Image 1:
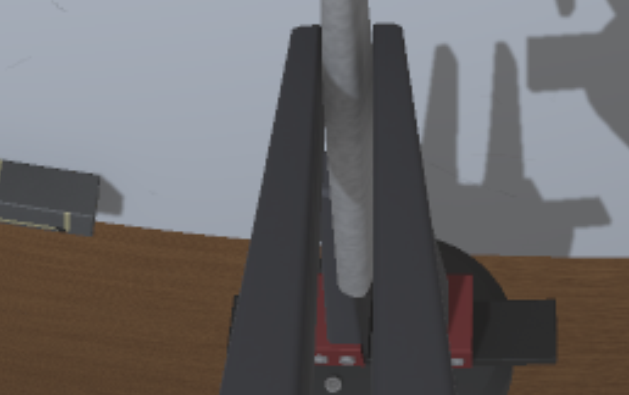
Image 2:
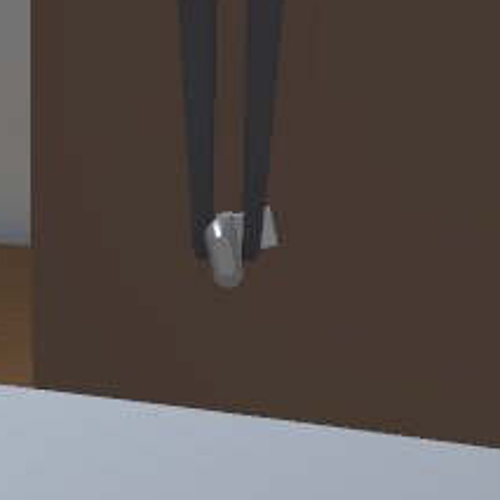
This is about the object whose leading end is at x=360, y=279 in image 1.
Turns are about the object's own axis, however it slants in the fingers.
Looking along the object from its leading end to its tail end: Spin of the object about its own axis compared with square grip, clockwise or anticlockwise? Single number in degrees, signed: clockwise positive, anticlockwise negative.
-13
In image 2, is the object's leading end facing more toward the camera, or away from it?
Toward
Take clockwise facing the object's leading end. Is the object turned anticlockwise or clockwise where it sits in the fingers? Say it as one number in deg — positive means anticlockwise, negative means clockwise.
13
